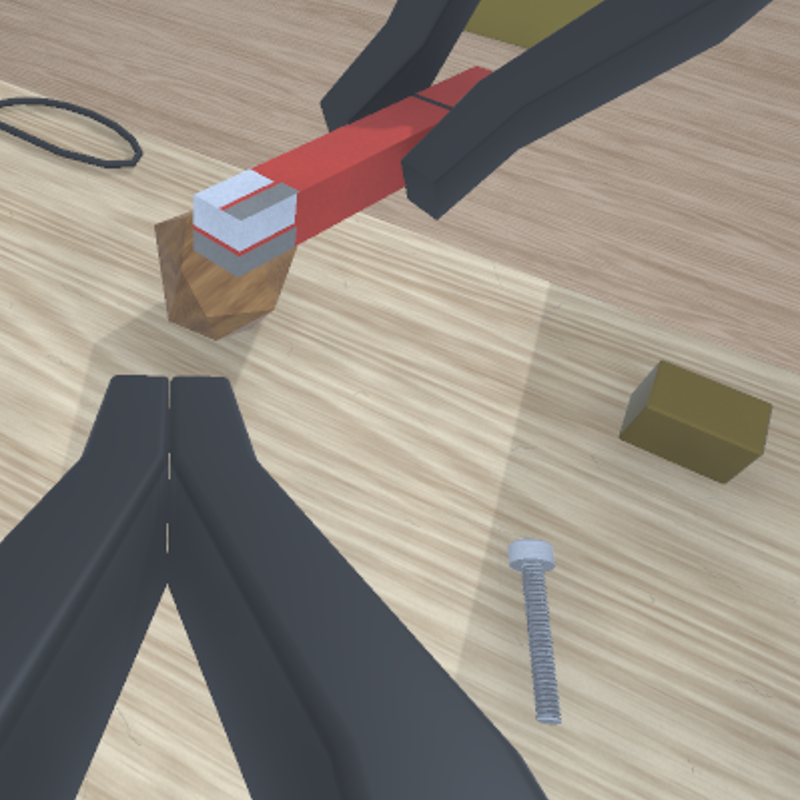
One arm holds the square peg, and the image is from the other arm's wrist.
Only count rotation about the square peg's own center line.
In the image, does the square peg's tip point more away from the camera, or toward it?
Toward

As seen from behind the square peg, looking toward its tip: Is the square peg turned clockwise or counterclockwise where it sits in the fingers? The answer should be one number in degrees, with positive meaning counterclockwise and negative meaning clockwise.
-13

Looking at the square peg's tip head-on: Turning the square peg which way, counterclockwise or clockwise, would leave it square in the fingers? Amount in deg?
Clockwise, 13°

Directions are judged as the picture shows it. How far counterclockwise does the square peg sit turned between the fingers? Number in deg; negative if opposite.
13
